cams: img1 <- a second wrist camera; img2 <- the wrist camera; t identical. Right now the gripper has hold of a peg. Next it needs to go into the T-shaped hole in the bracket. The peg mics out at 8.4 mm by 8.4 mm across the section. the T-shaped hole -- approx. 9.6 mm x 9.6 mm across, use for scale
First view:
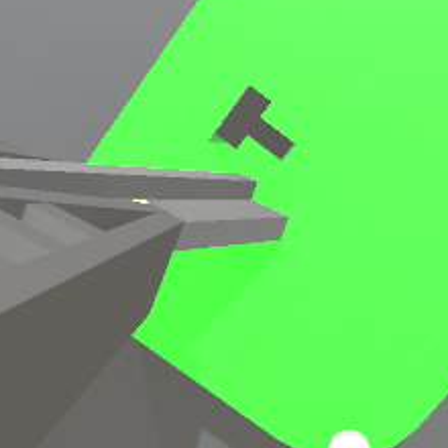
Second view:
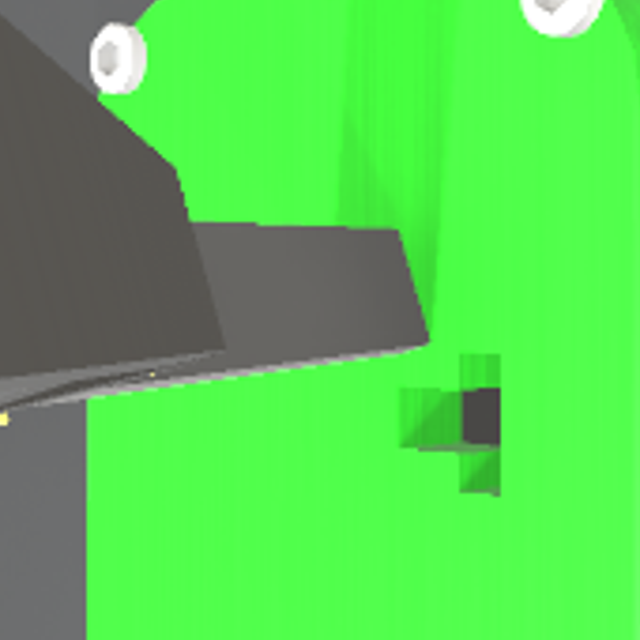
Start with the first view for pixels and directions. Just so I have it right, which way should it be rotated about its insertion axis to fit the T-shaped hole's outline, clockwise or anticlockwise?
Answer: Clockwise

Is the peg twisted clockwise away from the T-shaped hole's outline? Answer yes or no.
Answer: No

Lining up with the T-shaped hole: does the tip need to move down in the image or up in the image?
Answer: Up

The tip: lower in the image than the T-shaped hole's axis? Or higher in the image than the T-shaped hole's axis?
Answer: Lower

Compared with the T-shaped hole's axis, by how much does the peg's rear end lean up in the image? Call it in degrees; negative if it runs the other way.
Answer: 13

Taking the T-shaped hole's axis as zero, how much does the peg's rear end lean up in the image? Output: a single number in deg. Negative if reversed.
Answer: 13

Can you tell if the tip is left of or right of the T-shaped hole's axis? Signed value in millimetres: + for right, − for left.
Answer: 0
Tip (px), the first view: [257, 215]
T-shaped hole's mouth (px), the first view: [257, 135]
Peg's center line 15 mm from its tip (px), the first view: [205, 217]
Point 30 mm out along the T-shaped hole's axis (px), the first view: [220, 190]
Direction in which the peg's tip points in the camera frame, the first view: [0.37, 0.00, 0.93]
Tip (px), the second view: [362, 303]
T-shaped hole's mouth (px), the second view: [447, 421]
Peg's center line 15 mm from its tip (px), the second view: [266, 309]
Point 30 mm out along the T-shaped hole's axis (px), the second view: [87, 452]
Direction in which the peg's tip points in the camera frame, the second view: [0.37, 0.00, 0.93]
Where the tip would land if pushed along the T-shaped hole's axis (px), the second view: [383, 303]
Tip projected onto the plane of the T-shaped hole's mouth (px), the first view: [259, 211]

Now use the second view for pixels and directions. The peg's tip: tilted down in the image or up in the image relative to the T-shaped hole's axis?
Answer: Up

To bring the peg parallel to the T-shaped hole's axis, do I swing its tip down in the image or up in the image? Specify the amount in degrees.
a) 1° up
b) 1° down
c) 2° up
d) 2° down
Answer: d
